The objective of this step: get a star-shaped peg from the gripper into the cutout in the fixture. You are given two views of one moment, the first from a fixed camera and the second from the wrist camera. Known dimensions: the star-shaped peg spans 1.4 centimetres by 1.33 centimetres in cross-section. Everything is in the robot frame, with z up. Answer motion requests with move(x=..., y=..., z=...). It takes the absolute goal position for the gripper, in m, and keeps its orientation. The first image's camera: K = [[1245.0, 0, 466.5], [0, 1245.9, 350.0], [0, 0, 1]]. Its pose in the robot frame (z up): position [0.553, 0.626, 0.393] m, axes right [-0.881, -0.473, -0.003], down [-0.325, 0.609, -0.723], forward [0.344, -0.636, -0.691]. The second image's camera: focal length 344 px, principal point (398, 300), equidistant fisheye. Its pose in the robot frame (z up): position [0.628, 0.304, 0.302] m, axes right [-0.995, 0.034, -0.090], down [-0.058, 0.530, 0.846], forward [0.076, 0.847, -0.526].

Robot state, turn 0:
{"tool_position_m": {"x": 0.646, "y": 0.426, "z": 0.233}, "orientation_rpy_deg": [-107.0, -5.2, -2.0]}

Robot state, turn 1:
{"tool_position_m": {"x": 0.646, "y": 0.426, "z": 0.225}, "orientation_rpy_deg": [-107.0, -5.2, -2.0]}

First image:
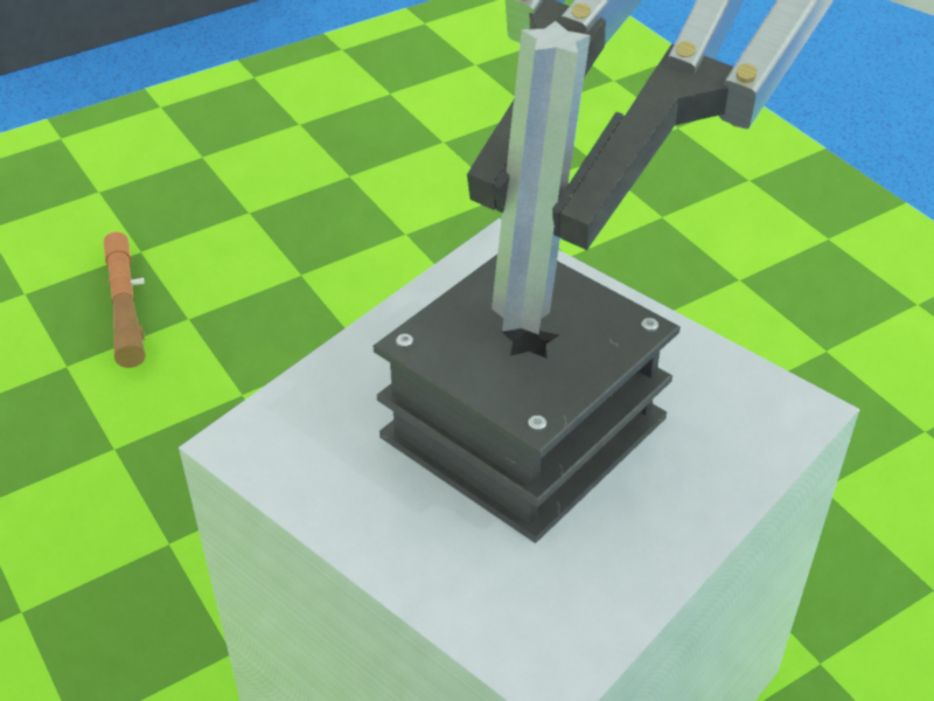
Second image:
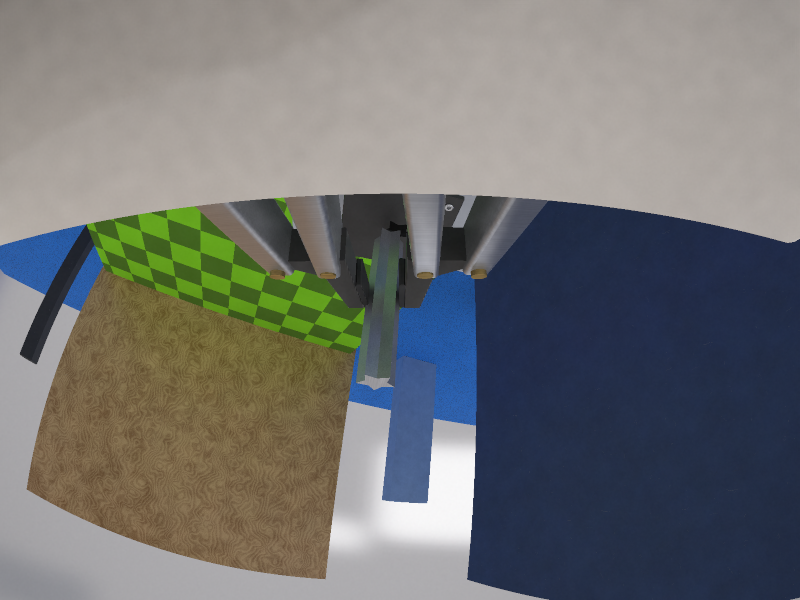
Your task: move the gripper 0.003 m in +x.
move(x=0.649, y=0.426, z=0.225)
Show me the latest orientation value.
[-107.0, -5.2, -2.0]
